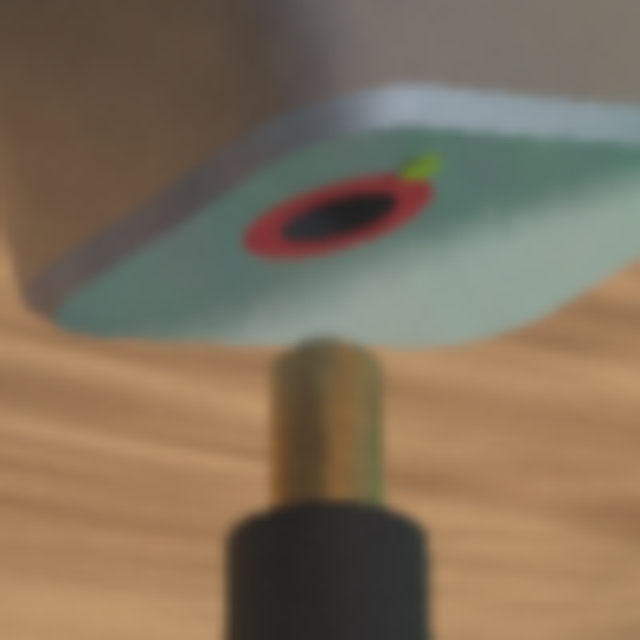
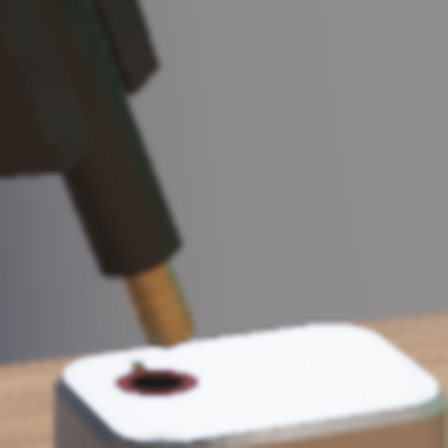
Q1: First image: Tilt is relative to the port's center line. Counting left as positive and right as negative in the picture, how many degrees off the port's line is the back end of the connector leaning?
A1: 14°

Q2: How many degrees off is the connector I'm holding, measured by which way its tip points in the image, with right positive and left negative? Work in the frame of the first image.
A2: 14°

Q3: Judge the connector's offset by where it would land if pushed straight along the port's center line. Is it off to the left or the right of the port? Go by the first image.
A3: left

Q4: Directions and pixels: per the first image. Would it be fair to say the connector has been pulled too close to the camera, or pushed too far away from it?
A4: pushed

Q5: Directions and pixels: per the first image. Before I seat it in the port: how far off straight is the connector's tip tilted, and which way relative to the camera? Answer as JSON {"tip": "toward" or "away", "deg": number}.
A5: {"tip": "away", "deg": 16}

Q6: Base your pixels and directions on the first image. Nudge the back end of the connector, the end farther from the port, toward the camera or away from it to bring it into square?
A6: Away from it
